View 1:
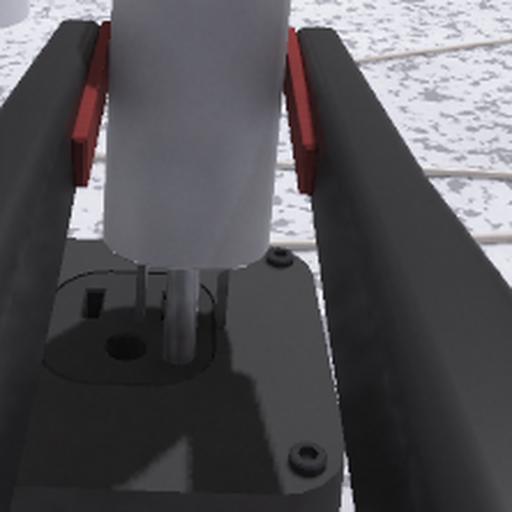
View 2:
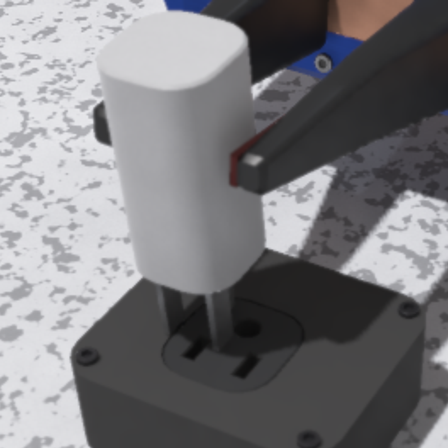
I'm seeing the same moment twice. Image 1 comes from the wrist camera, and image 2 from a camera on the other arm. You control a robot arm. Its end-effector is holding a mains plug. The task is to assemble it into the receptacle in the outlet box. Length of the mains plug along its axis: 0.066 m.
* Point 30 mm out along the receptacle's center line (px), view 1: (131, 148)

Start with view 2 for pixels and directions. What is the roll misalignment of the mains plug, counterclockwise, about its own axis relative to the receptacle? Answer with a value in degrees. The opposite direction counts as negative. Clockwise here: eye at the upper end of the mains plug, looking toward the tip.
0
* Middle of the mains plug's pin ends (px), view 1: (179, 334)
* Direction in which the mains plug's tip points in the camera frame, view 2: [0.00, 0.66, 0.75]
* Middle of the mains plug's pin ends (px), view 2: (211, 321)

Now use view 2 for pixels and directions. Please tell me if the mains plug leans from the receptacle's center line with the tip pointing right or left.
Right

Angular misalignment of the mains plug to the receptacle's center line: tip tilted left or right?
Right
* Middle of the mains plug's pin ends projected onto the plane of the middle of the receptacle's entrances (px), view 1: (179, 338)

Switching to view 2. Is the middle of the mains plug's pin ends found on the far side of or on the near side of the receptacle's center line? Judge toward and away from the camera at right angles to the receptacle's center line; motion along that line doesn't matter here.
Far side
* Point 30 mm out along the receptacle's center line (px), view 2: (226, 230)
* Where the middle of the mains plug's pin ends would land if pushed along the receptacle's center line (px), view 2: (211, 323)

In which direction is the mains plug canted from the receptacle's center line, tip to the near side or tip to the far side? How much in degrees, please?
0 deg

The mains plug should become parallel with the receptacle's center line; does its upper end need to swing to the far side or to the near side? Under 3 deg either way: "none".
none
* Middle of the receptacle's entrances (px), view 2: (233, 343)
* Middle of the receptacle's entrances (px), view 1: (129, 322)
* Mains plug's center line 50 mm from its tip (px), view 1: (199, 22)
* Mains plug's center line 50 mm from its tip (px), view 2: (183, 122)

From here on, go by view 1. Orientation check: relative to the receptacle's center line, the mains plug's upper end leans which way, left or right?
Right
